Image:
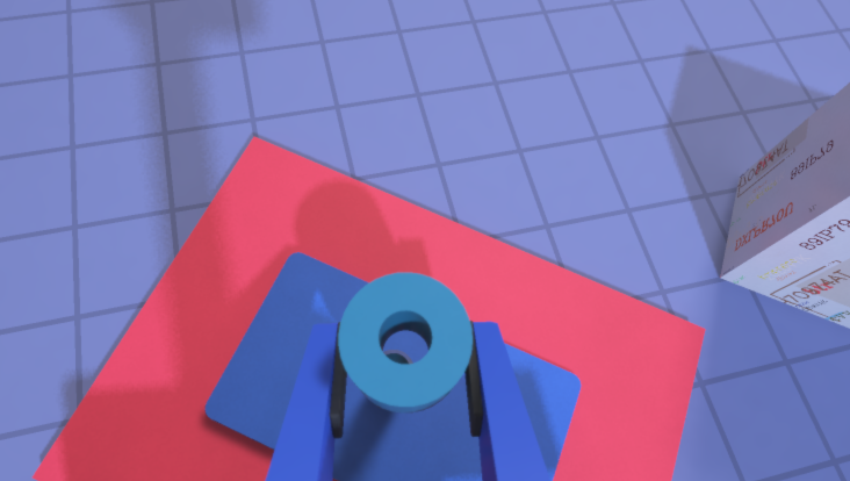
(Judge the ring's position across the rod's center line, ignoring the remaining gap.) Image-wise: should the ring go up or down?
Down
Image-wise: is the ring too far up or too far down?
Too far up
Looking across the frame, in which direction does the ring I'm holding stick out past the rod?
To the right.
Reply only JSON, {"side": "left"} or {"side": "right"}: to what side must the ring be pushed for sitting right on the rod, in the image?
{"side": "left"}
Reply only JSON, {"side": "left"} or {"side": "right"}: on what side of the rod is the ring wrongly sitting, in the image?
{"side": "right"}
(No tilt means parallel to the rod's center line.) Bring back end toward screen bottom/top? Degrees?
Toward screen top, 5°
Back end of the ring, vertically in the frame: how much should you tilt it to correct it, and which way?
5°, up
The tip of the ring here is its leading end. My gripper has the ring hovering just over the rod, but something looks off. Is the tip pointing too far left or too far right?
Too far right.
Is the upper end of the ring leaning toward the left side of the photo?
Yes
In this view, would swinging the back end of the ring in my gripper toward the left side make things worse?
Yes
